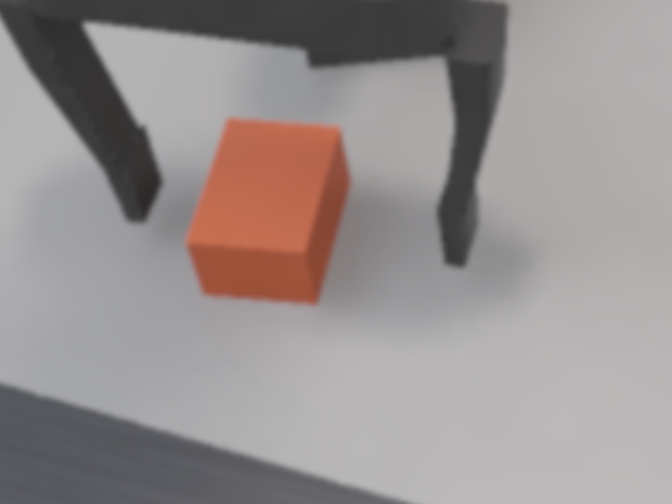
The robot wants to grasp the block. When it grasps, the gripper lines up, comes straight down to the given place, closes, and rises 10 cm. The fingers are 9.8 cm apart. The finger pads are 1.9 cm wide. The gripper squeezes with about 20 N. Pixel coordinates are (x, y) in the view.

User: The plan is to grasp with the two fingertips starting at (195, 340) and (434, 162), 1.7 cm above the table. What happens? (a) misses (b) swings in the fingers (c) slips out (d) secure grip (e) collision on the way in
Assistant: c
